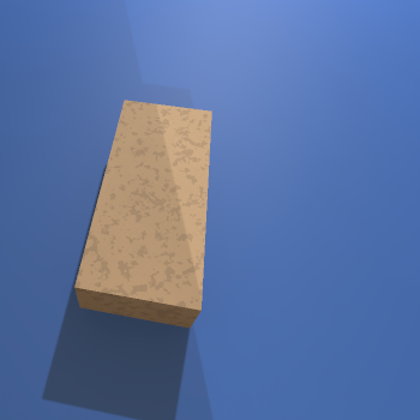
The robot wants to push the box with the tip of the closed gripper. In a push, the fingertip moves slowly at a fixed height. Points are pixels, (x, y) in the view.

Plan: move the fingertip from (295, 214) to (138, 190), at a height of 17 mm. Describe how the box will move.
It slides along with almost no turn.
